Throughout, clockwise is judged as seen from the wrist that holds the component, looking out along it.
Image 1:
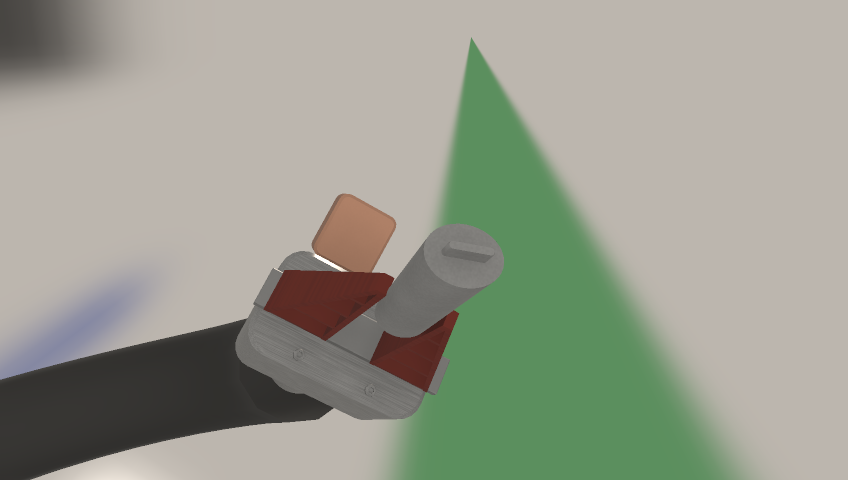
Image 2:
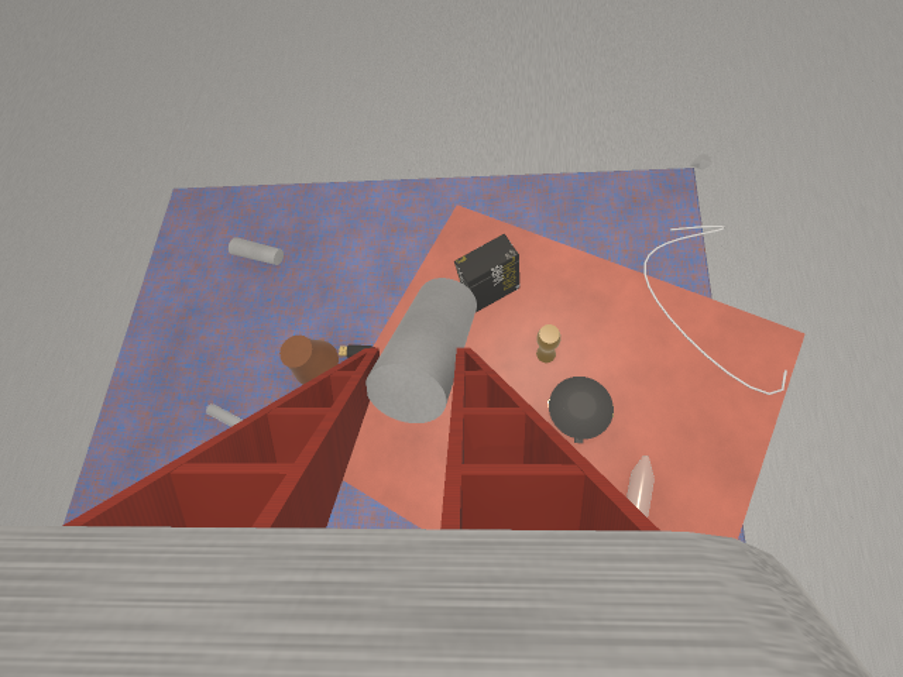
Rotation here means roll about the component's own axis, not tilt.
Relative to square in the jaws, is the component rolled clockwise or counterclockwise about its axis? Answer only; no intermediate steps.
clockwise

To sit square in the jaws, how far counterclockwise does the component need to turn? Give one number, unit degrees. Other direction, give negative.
18
